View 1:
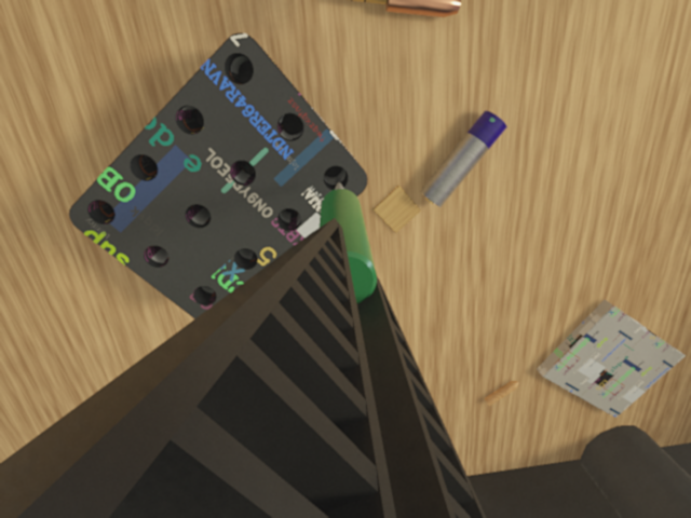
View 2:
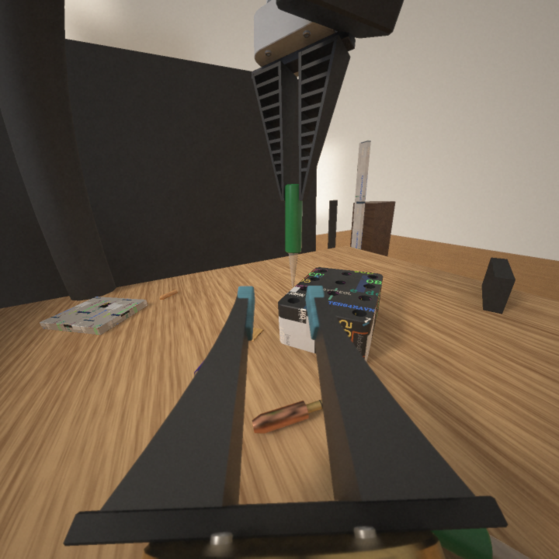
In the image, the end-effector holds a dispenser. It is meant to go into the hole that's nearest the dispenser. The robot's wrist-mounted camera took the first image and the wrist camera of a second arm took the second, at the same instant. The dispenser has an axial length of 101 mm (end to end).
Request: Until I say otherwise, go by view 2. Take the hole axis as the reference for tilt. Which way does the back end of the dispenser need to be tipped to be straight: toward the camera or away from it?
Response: The back end needs to be tipped toward the camera.
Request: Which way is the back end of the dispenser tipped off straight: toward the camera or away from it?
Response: The back end is tipped away from the camera.
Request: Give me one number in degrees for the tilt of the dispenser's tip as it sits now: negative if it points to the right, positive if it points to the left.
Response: +2°
